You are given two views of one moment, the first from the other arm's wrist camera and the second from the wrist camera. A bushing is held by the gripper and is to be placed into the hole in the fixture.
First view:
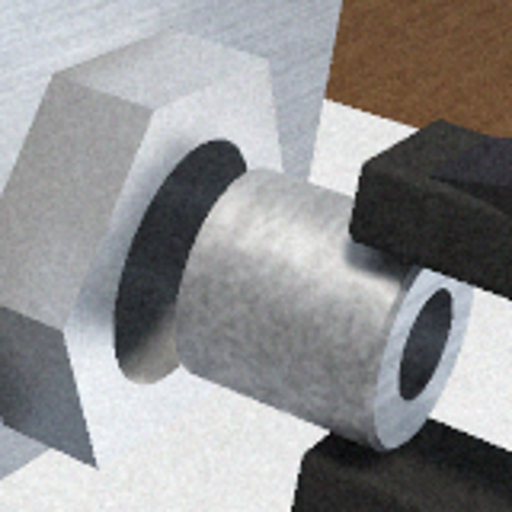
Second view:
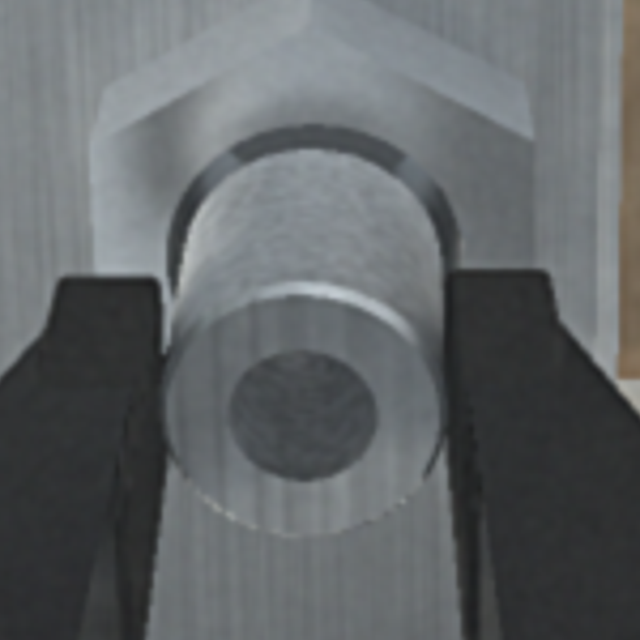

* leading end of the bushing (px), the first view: (233, 271)
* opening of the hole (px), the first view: (184, 262)
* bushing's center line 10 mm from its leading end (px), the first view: (353, 317)
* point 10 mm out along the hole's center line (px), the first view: (302, 309)
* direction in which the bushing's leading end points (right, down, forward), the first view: [-0.78, -0.27, 0.57]
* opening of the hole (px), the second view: (314, 260)
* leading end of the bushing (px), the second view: (312, 266)
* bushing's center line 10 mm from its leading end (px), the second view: (306, 357)
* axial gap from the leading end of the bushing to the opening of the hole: 3.3 mm
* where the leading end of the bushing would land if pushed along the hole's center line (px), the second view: (313, 239)
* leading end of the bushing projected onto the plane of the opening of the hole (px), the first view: (194, 256)
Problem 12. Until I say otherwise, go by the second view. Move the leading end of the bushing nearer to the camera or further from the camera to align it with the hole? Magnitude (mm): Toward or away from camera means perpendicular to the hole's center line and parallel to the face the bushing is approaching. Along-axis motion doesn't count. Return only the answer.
1.6 mm further
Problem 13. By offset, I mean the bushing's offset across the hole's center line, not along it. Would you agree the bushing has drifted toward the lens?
Yes
